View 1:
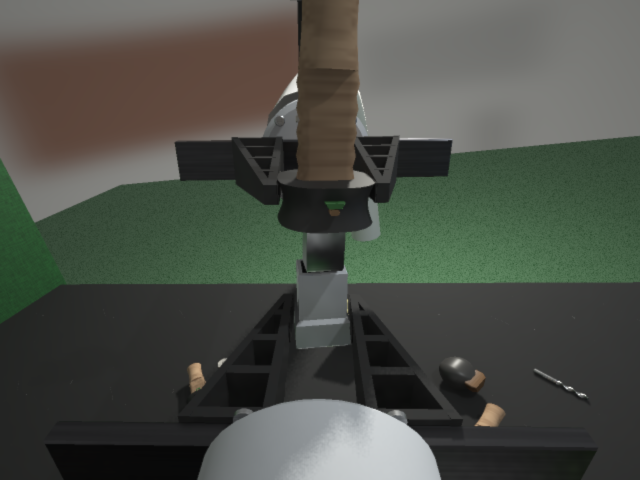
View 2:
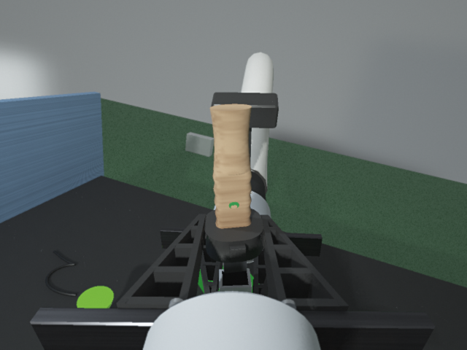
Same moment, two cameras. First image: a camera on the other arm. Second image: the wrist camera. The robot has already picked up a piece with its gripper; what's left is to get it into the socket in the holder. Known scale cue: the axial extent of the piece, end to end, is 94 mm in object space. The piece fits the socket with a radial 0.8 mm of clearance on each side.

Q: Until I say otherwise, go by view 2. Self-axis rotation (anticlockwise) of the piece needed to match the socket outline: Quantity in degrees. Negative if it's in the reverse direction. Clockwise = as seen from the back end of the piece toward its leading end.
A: -4
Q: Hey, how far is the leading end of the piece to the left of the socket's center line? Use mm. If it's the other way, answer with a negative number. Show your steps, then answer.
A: Leading end at [234, 266], socket at [234, 277]
Gap along the axis ≈ 2.9 mm
Pushed straight in, it lands at [234, 269]
Its miss has a component of 0.6 px to the left
Scale that way ≈ 1.7 px/mm
Offset = 0.6 / 1.7 = 0.4 mm
Answer: 0.4
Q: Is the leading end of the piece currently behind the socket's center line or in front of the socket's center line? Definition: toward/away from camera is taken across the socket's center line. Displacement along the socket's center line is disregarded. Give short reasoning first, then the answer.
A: View 2: leading end at [234, 266], socket at [234, 277]
View 1: leading end at [322, 265], socket at [320, 265]
Let g be the gap along the axis, d the offset away from view 2's camera, and s the offset to the right in view 2
s ≈ -0.4 mm
In view 2 it looks 6.4 mm out along the axis: 0.67 g + 0.74 d = 6.4
In view 1 it looks 0.0 mm out along the axis: 0.9 g - 0.44 d - 0.02 s = 0.0
Solving: g = 2.9 mm, d = 6.0 mm
Answer: Behind
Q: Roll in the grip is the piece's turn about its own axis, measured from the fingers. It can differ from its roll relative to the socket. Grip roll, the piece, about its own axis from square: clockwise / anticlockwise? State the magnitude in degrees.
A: Anticlockwise, 7 deg
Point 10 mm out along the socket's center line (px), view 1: [320, 241]
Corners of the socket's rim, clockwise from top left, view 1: [300, 260], [337, 258], [342, 270], [302, 273]
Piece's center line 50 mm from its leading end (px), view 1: [326, 120]
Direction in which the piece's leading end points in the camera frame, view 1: [-0.02, 0.93, 0.37]
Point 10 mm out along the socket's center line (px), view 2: [235, 265]
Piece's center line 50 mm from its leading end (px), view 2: [232, 193]
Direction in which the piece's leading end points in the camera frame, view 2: [0.02, 0.89, 0.45]
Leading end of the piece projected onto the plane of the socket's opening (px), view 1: [322, 272]
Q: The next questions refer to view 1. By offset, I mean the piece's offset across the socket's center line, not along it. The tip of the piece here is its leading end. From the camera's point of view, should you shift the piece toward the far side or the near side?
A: The far side
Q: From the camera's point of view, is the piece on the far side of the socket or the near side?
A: The near side
